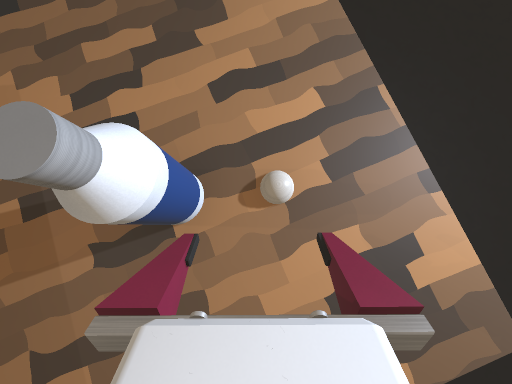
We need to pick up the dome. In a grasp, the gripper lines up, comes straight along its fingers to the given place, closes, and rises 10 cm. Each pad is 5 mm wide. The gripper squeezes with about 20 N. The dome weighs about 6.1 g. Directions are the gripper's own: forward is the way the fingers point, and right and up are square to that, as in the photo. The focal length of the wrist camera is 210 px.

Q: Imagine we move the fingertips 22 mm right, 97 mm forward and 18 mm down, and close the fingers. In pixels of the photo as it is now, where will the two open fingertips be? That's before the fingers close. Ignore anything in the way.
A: (249, 179) and (312, 178)

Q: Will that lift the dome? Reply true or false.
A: false
